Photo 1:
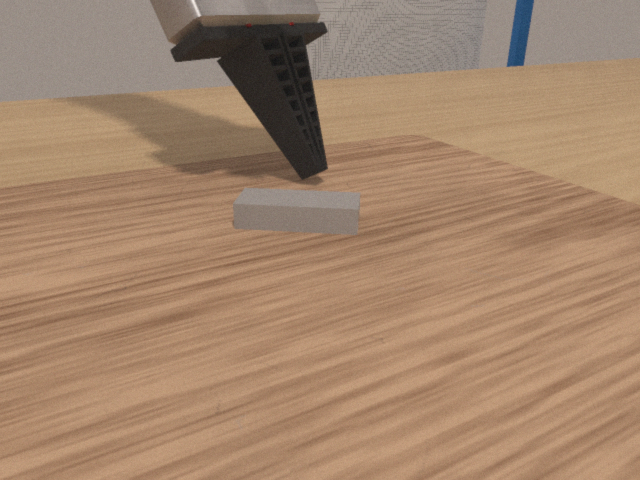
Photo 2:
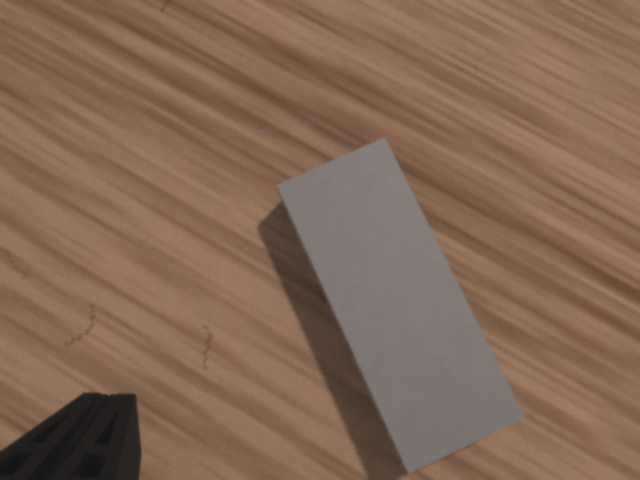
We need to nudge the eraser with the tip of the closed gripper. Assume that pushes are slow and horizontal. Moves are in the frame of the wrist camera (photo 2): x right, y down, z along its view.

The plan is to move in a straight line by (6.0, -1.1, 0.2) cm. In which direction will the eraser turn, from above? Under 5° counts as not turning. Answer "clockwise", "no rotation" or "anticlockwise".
anticlockwise
